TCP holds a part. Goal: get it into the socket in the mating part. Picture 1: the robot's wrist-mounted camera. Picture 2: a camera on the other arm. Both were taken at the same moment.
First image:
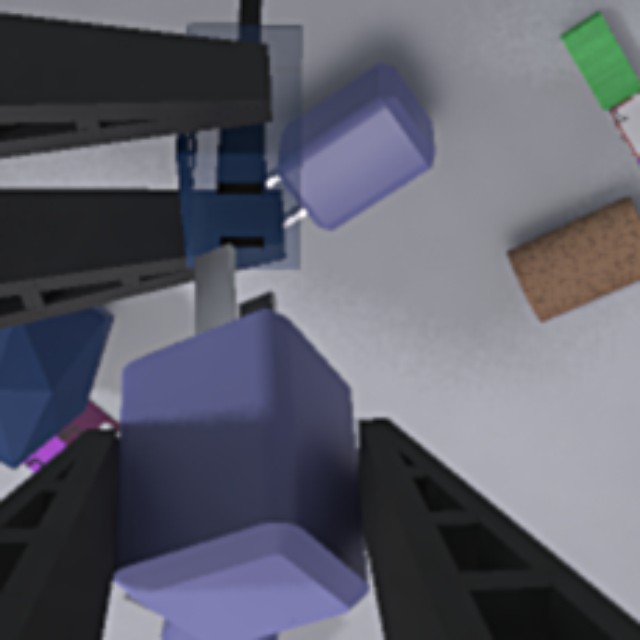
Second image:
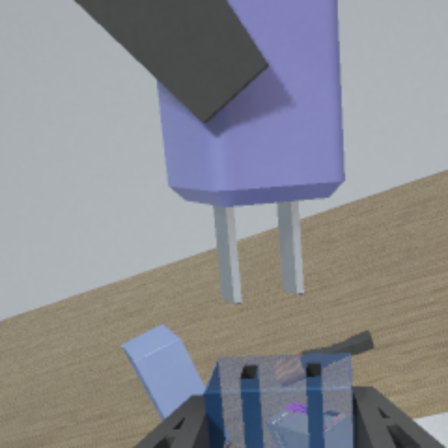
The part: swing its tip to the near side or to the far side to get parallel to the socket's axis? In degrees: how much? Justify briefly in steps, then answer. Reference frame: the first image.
If it were straight, the part would be seen about 50° from end-on
It's seen about 49° from end-on
Its tail end leans 50 - 49 = 1° to the near side, so its tip points to the far side
So: Near side, 1°
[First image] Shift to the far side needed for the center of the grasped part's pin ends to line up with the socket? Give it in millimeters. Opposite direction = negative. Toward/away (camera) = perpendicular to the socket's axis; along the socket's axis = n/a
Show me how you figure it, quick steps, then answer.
The first image: tip at [236, 275], socket at [241, 216]
The second image: tip at [263, 297], socket at [281, 370]
Let g be the gap along the axis, d the offset away from the first image's camera, and s the offset to the right in the first image
s ≈ -0.3 mm
In the first image it looks 9.2 mm out along the axis: 0.73 g + 0.68 d = 9.2
In the second image it looks -2.6 mm across the axis (right is positive): 0.99 d + 0.15 s = -2.6
Solving: g = 15.0 mm, d = -2.6 mm
So: +2.6
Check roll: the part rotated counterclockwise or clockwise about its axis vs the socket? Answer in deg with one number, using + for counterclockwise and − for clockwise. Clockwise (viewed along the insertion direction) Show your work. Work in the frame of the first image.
Across its tip, its midline runs from [219, 282] to [253, 268]
Matched to the socket, that would run from [215, 276] to [256, 275]
So it's rolled about 29° counterclockwise
So: +29
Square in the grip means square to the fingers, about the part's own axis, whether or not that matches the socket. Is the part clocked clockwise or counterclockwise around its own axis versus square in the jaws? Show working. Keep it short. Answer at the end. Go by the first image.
Across its tip, its midline runs from [219, 282] to [253, 268]
Square in the fingers, that would run from [215, 276] to [256, 275]
So it's rolled about 29° counterclockwise
So: Counterclockwise
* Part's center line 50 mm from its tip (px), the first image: [243, 559]
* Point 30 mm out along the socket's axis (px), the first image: [233, 362]
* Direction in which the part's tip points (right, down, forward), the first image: [-0.06, -0.83, 0.55]
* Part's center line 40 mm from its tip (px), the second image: [245, 70]
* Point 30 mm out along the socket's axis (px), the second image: [271, 216]
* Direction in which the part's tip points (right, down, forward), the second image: [0.04, 0.95, 0.31]
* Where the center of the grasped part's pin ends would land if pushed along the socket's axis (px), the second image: [268, 371]
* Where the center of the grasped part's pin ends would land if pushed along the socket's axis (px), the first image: [239, 205]
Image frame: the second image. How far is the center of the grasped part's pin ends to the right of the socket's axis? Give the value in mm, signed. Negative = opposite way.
-2.6
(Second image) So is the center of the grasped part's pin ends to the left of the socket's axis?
Yes
